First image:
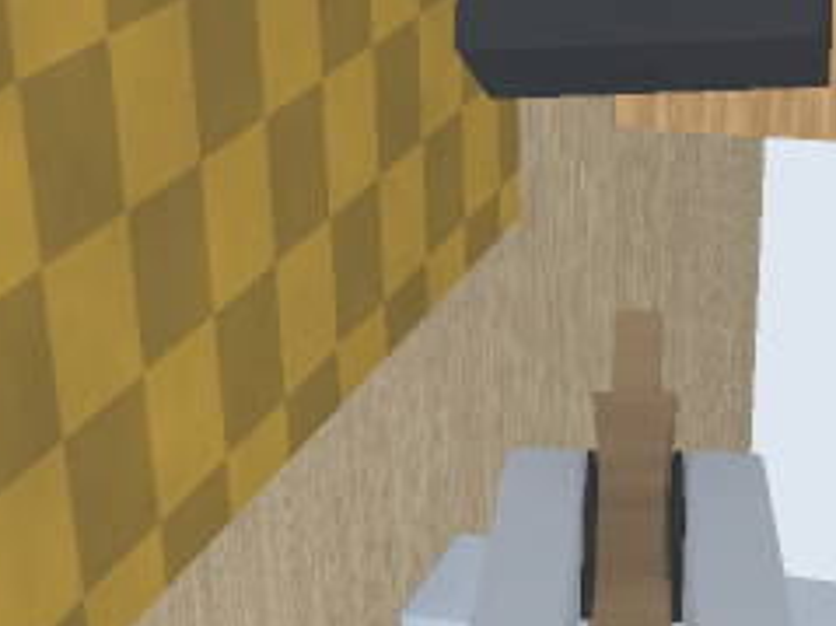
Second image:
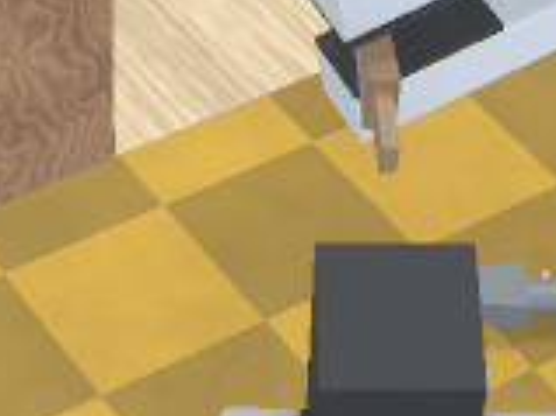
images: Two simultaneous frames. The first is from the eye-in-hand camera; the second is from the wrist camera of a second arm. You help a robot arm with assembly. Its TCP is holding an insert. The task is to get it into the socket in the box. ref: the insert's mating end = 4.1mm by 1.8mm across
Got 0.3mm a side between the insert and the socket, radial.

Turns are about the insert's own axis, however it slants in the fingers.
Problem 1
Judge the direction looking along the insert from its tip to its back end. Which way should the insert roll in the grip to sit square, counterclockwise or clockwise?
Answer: counterclockwise
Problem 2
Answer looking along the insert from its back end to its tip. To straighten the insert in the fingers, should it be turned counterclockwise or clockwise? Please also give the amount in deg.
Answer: clockwise, 11°
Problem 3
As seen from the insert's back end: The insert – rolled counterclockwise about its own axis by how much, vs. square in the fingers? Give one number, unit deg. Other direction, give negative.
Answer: +11
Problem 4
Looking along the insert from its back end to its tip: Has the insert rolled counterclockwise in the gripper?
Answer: yes
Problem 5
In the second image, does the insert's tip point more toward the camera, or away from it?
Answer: toward
